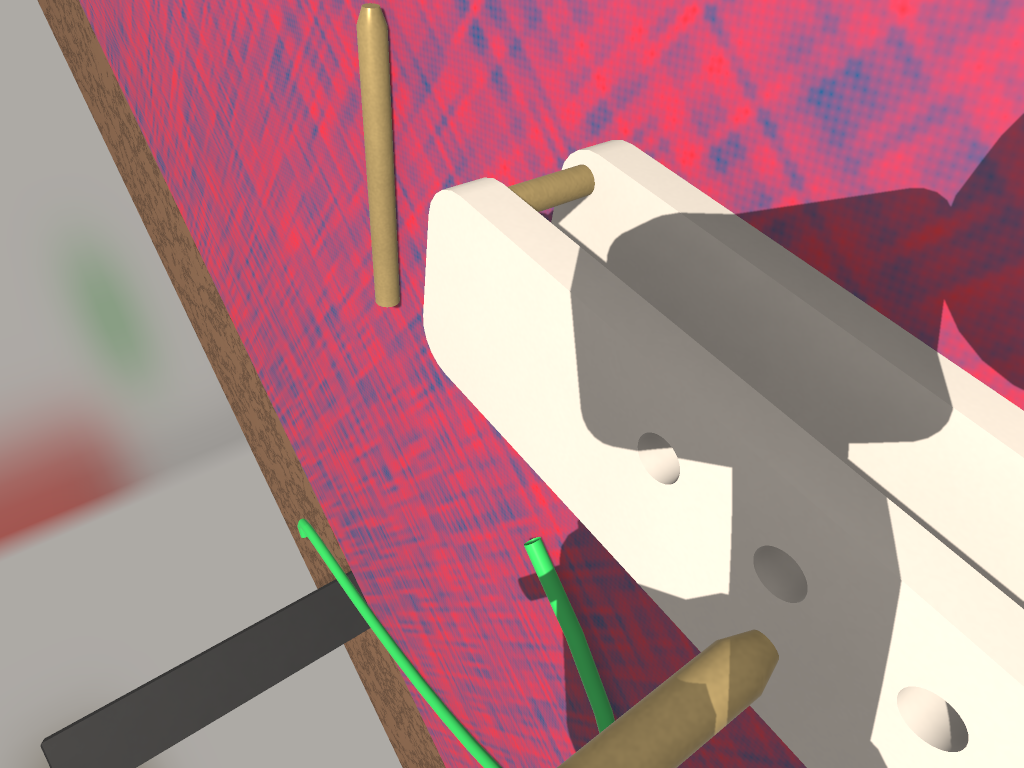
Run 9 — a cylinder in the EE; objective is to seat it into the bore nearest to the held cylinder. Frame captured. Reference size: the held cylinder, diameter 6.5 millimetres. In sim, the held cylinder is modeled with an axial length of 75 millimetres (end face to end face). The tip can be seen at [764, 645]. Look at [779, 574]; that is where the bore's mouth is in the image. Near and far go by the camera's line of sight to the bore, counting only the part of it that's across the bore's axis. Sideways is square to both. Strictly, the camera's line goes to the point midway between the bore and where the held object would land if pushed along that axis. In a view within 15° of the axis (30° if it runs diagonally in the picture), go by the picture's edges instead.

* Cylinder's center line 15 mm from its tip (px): [653, 737]
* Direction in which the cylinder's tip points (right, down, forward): [0.82, -0.47, 0.33]
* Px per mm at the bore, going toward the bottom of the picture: 10.0
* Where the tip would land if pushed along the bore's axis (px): [804, 611]
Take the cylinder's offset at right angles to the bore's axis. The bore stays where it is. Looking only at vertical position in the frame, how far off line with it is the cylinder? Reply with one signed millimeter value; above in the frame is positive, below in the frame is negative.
-4 mm
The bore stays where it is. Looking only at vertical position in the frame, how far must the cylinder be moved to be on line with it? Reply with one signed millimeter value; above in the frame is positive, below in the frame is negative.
+4 mm
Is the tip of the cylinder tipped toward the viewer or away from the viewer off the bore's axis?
Toward
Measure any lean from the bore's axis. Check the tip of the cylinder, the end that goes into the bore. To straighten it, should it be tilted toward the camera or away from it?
Away from it
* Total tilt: 12 degrees
